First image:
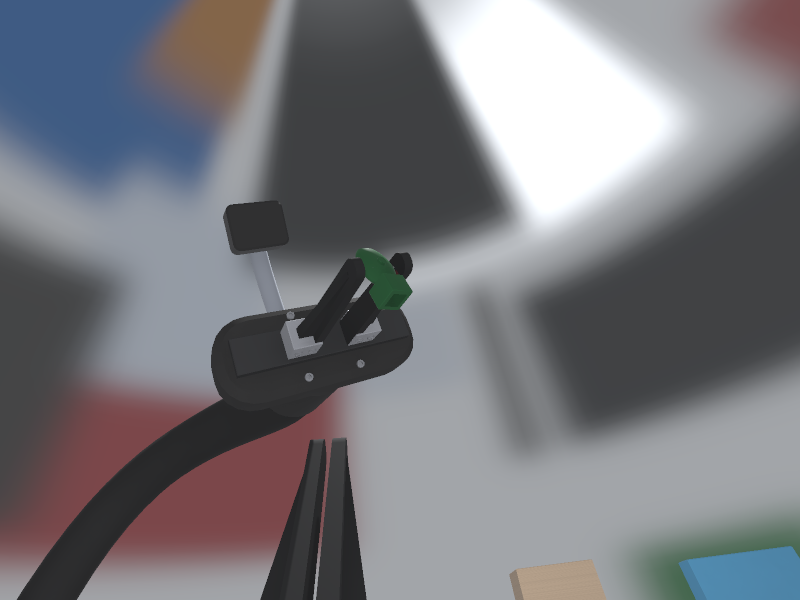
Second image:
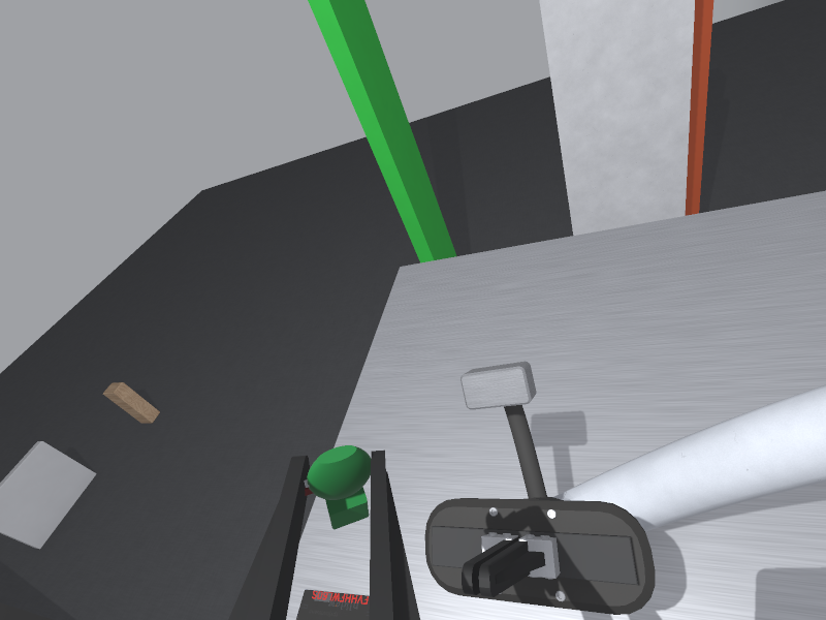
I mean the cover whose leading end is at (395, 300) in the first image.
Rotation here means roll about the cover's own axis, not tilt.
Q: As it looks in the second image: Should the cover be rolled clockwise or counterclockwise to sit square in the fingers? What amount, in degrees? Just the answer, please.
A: 17° clockwise
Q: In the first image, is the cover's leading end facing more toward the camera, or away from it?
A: Toward
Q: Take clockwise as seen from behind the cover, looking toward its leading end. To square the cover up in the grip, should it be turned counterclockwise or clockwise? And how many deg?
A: 17° clockwise
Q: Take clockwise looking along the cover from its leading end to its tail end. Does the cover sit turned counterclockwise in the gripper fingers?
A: No
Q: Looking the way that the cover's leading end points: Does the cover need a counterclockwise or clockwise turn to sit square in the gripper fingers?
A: Clockwise
